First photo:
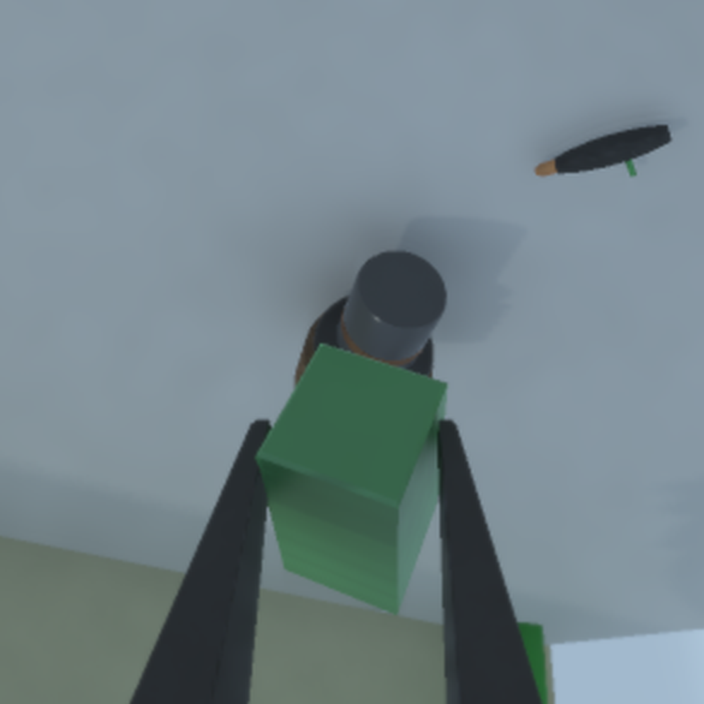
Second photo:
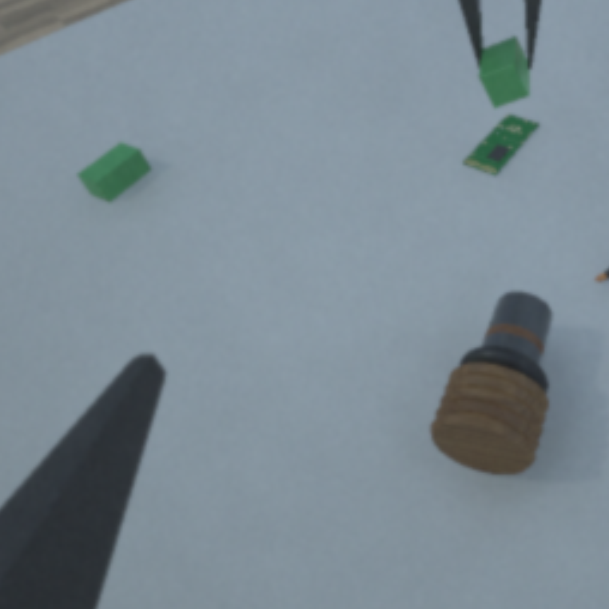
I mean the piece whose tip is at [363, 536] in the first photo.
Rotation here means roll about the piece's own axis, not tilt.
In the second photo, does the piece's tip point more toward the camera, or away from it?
toward
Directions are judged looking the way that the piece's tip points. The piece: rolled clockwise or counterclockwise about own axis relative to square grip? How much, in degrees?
clockwise, 21 degrees
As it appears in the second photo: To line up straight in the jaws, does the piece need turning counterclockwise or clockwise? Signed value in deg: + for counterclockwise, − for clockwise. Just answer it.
-21
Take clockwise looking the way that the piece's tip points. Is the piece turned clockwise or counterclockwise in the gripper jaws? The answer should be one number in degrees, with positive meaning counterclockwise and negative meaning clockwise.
-21
